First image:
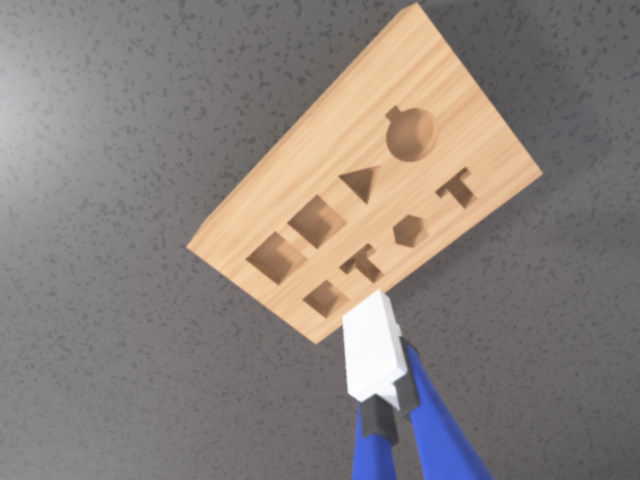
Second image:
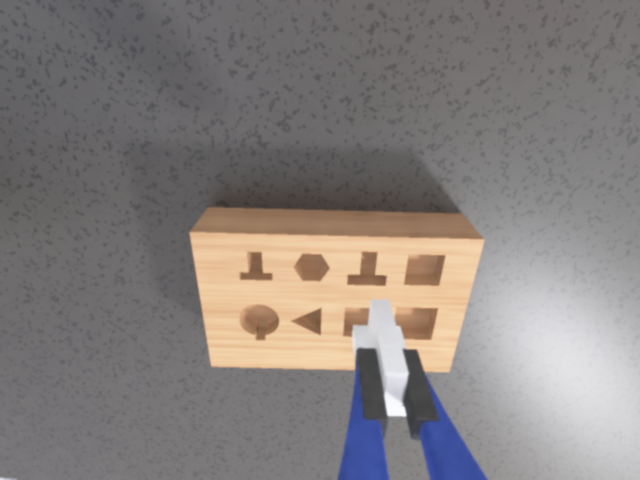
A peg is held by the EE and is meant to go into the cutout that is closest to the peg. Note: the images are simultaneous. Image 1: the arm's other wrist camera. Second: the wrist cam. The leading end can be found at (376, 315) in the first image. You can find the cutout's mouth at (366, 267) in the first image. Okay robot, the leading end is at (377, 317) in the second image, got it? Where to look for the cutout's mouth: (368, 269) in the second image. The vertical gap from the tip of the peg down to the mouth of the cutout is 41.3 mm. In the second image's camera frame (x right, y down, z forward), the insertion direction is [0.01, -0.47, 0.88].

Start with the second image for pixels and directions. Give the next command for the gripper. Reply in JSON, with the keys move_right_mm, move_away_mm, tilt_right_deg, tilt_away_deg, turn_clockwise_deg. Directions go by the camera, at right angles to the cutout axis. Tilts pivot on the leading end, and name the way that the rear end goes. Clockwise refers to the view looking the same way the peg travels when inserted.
{"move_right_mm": 0.2, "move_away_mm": 0.2, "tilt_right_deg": 0, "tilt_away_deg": 0, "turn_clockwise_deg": 0}
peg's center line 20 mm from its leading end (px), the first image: (382, 347)
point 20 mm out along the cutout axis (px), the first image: (370, 288)
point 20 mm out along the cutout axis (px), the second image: (372, 290)
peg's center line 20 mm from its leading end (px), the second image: (383, 349)
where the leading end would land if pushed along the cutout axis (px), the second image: (367, 268)
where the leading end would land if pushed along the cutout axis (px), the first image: (366, 267)
